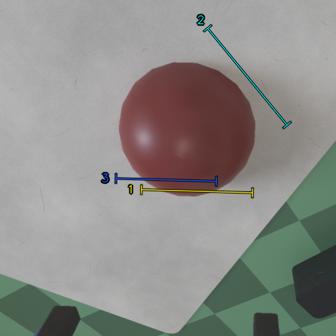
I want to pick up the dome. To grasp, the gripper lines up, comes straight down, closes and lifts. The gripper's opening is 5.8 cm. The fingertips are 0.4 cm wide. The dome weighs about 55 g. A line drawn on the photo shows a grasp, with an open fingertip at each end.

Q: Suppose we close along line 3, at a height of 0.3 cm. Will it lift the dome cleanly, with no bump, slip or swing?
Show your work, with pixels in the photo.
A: Open fingertips: (115, 178) and (216, 181)
Way in: a finger hits the dome at (215, 190).
Answer: No
